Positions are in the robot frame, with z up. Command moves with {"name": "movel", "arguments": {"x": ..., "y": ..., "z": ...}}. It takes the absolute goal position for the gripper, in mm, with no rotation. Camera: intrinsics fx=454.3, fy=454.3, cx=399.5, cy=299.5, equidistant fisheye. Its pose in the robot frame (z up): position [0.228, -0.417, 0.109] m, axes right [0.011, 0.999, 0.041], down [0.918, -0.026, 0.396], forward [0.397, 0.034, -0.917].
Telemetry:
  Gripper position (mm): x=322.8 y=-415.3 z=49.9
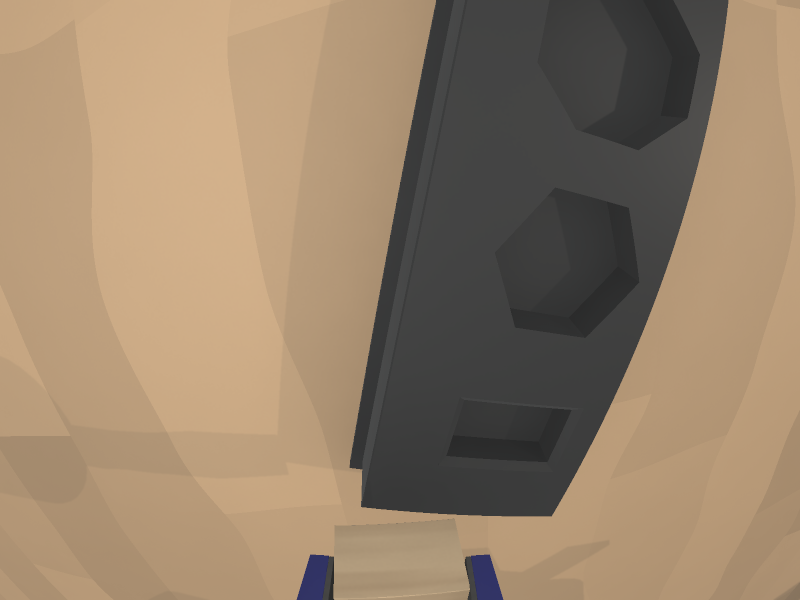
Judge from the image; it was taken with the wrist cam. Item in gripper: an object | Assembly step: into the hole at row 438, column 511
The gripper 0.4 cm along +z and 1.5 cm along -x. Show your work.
Now at x=322.8 y=-415.3 z=49.9
Move by x=-15.0 y=0.0 z=4.0
x: 322.8 - 15.0 = 307.8
y: -415.3 + 0.0 = -415.3
z: 49.9 + 4.0 = 53.9
=> {"name": "movel", "arguments": {"x": 307.8, "y": -415.3, "z": 53.9}}
